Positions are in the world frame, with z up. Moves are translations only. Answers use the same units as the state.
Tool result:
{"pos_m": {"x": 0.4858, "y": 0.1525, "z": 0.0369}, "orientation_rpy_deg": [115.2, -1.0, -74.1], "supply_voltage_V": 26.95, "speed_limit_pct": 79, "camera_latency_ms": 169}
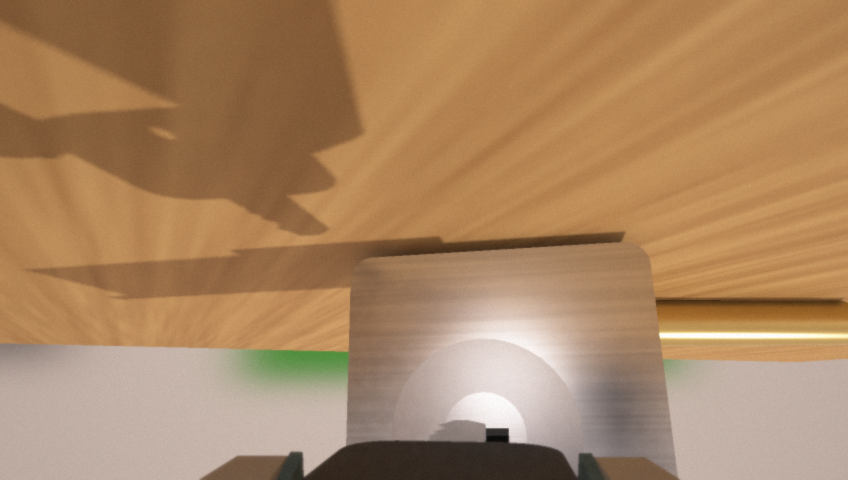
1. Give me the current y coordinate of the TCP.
0.1525
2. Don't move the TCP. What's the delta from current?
{"x": 0.0000, "y": 0.0000, "z": 0.0000}
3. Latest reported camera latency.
169 ms
